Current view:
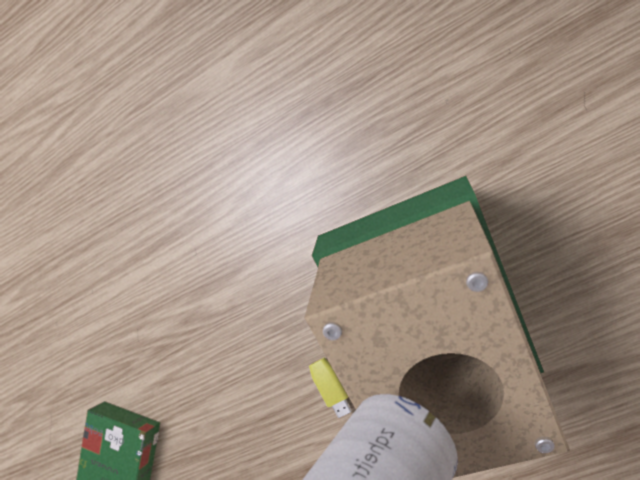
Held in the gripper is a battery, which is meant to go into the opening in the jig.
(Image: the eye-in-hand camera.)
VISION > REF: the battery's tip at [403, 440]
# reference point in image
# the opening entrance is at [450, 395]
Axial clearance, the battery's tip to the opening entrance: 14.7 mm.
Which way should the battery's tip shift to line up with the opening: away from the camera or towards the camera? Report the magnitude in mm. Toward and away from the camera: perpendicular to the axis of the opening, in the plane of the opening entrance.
Towards, 0.1 mm
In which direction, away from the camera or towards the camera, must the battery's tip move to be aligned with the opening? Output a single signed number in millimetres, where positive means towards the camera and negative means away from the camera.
+0.1
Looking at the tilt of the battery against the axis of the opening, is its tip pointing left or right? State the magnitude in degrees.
Right, 24 deg
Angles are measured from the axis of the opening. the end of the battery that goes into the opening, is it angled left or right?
right
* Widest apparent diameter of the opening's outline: 105 px
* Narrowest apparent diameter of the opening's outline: 81 px
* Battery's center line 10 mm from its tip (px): [385, 470]
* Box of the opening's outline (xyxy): [398, 353, 503, 434]
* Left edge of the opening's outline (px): [398, 397]
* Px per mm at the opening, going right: 4.0
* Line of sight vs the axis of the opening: 41 deg
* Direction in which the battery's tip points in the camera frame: [0.52, -0.35, 0.78]
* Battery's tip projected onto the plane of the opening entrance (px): [402, 397]
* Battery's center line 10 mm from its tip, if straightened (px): [405, 476]
